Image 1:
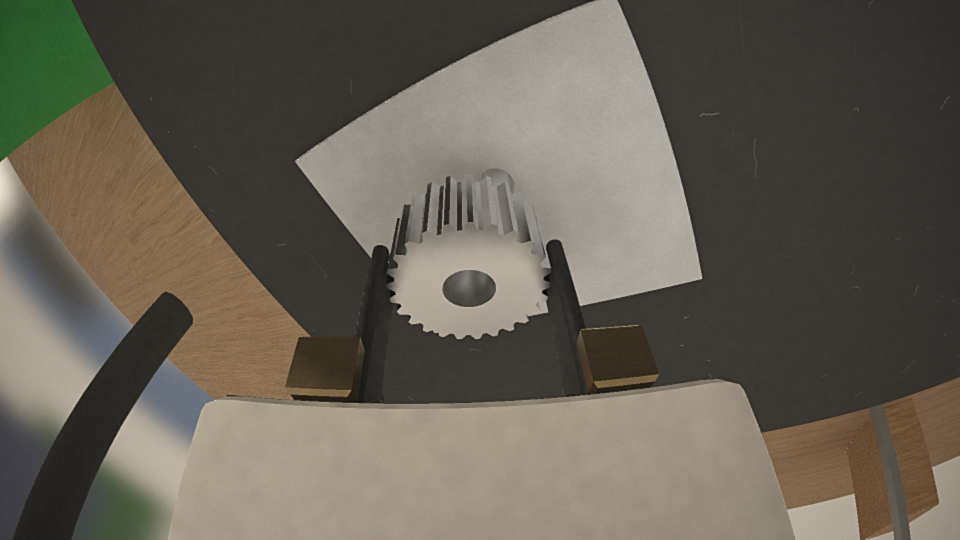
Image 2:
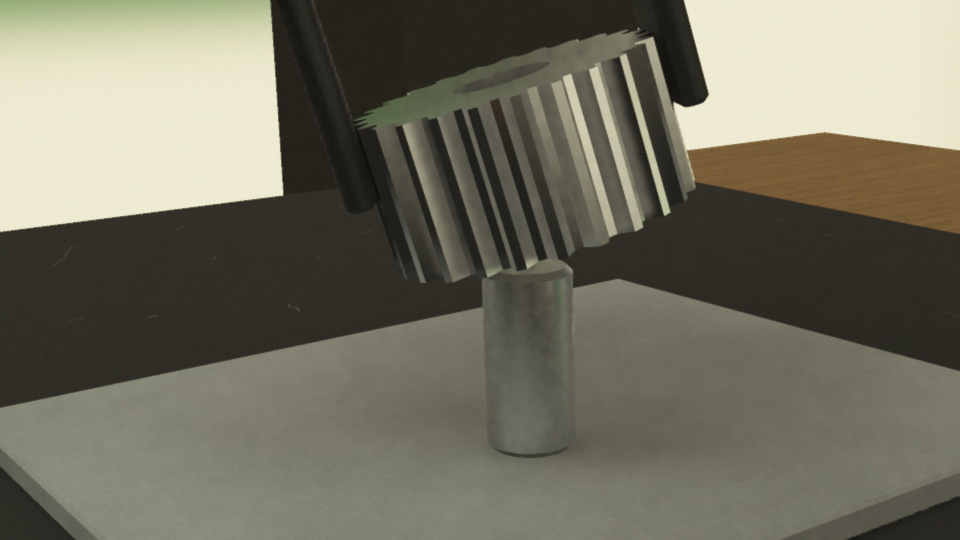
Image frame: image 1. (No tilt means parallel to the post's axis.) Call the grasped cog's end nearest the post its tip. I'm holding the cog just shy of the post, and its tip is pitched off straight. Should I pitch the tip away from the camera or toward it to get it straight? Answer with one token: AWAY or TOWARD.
TOWARD

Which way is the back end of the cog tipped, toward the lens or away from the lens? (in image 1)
Toward the lens

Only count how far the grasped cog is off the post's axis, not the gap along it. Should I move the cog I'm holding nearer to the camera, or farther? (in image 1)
I should move it nearer.

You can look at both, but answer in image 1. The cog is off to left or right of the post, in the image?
Left

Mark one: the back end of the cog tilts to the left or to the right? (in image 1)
right

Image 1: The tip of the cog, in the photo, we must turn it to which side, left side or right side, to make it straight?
right
